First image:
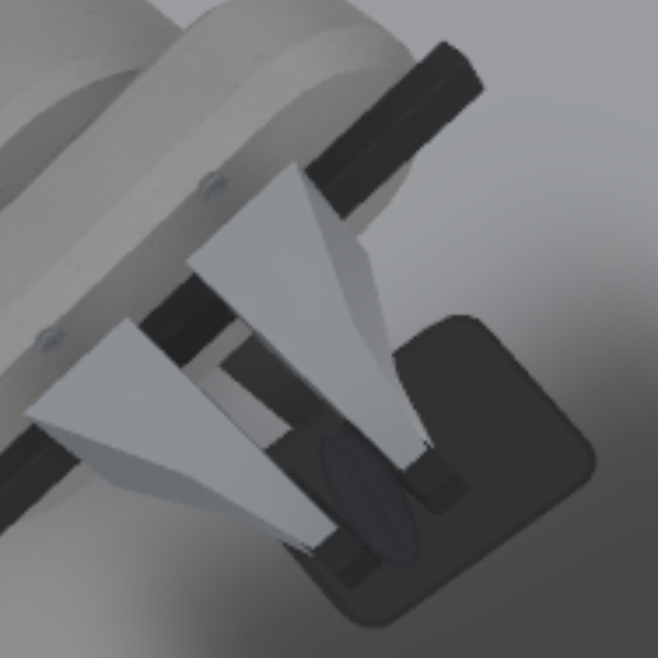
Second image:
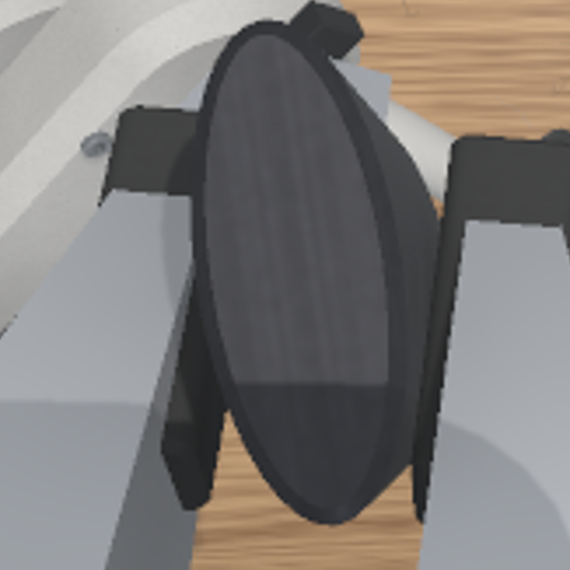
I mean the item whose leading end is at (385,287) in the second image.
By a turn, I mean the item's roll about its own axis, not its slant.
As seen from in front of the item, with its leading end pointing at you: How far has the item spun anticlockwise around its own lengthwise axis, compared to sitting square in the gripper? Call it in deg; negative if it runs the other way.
-14
